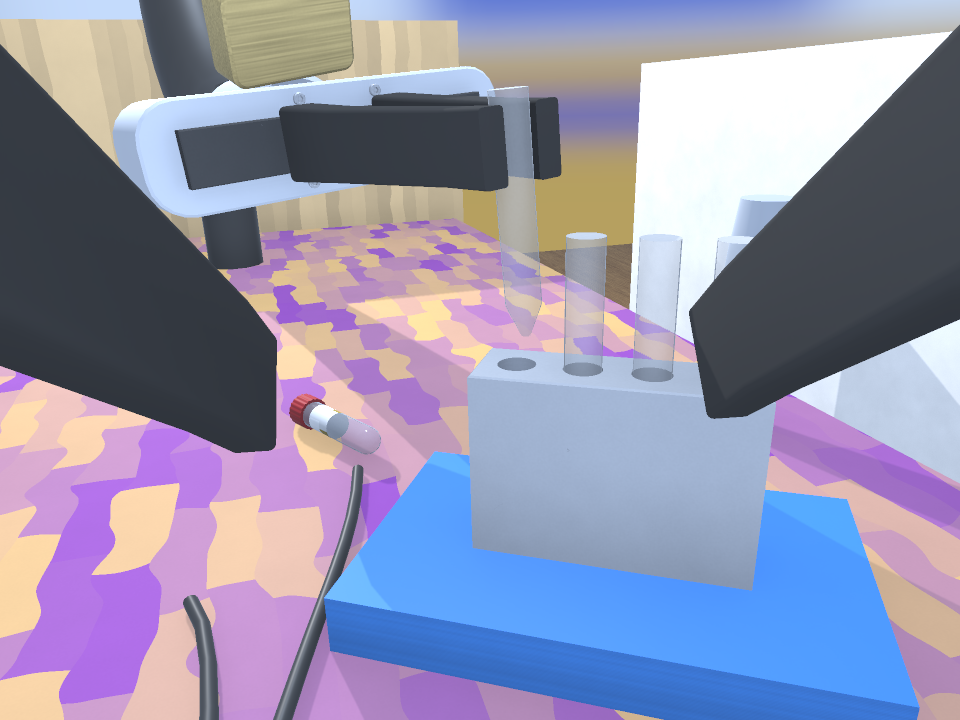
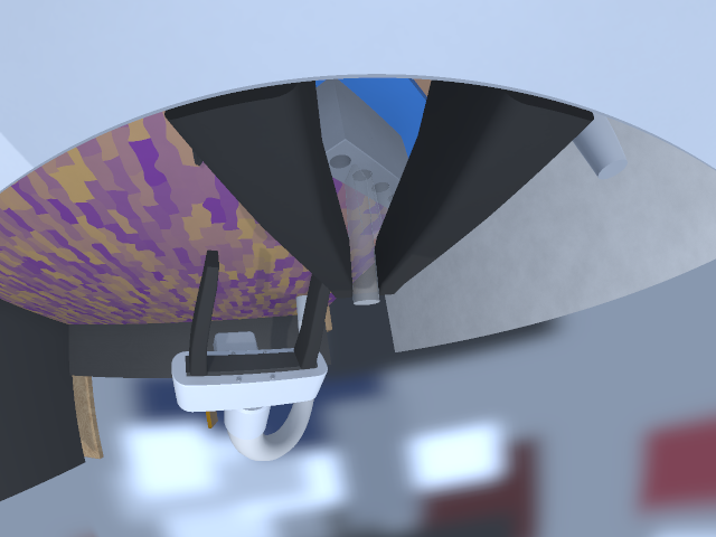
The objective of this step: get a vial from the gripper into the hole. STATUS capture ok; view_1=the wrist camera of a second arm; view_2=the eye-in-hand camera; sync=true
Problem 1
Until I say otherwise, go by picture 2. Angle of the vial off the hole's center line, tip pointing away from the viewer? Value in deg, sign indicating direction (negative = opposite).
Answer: +0.7

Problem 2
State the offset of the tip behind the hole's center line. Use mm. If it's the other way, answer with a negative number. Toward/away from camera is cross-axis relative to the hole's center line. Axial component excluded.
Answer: -3.5

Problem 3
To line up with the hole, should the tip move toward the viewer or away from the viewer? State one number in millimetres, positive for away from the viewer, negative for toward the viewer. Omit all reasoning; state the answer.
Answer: +3.5

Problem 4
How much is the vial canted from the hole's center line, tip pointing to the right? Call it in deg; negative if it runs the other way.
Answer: +4.7
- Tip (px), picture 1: (525, 335)
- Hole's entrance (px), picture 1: (516, 364)
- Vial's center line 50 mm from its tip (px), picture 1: (514, 180)
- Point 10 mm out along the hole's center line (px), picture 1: (516, 334)
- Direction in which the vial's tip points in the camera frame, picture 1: [0.10, 0.92, 0.38]
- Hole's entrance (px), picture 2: (340, 161)
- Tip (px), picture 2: (354, 165)
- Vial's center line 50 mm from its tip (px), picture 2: (361, 248)
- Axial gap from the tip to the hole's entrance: 7.3 mm
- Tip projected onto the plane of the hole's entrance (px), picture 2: (352, 155)
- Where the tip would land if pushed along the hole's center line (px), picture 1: (526, 356)

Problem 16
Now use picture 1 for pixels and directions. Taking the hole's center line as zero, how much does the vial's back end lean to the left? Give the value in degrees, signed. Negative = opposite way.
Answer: +3.9

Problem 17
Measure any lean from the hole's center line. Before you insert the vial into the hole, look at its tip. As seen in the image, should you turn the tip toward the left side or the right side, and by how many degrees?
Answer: The left side, 3.9 degrees
